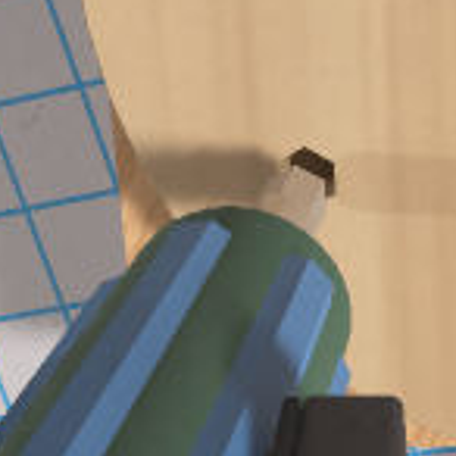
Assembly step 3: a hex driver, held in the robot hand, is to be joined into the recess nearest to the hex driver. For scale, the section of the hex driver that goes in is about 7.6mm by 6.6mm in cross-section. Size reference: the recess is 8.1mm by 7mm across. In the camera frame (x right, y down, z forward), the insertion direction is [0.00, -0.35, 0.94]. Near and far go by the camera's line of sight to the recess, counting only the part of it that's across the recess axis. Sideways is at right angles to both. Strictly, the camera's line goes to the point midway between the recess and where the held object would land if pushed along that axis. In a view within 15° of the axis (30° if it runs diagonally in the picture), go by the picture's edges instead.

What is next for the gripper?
It's lined up and straight, so push it straight in.
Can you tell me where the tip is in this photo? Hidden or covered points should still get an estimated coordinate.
(298, 194)
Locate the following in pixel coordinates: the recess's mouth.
(306, 178)
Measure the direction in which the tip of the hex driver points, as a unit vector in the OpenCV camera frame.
[0.00, -0.35, 0.94]
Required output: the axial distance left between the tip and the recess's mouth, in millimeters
5.8 mm
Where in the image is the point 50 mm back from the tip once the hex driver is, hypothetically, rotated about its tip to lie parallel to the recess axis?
(202, 386)
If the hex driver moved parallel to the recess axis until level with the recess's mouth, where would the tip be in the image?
(306, 178)
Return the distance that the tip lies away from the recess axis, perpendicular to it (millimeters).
0.0 mm
